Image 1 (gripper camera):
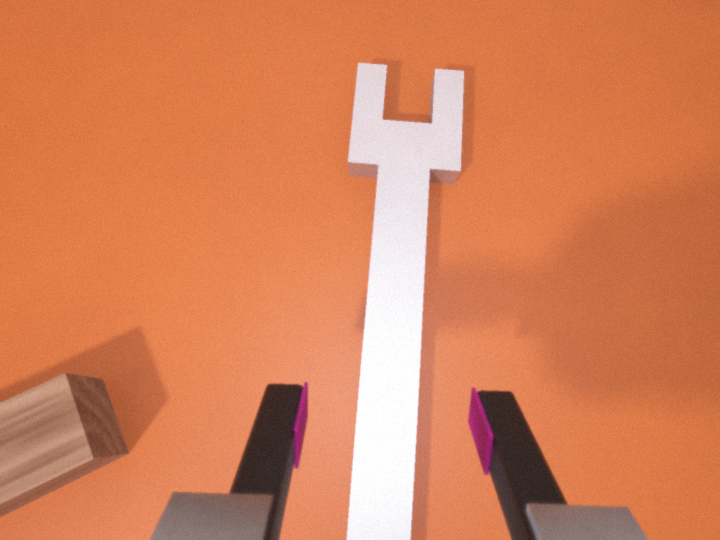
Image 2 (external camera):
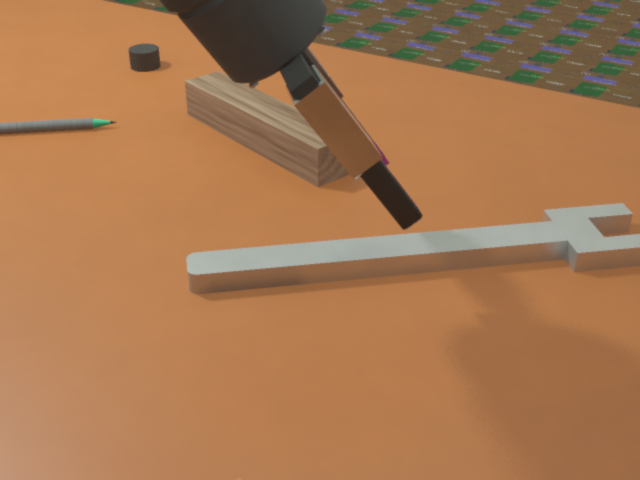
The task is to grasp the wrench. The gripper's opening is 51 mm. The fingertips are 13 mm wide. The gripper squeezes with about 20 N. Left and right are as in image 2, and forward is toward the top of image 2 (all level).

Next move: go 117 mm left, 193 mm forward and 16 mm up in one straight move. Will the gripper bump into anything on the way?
No.
